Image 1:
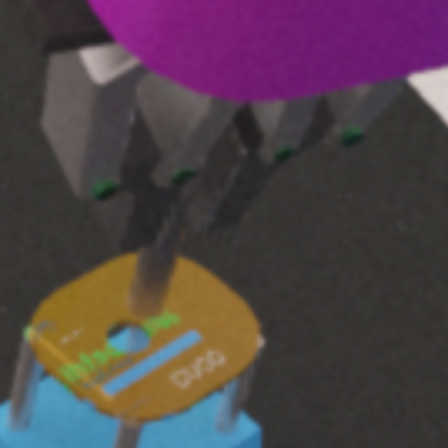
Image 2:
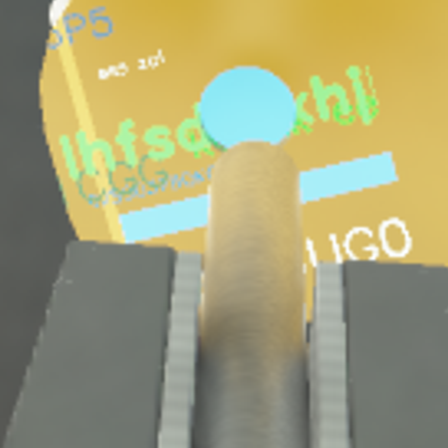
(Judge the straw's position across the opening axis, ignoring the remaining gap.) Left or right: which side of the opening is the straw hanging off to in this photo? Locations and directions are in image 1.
right

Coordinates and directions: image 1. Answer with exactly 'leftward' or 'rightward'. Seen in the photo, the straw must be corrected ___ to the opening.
leftward

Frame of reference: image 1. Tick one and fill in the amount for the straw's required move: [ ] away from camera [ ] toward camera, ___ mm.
Away from camera, 0.6 mm

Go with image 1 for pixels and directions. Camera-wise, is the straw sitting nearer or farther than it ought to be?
nearer

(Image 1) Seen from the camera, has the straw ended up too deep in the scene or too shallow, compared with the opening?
Too shallow
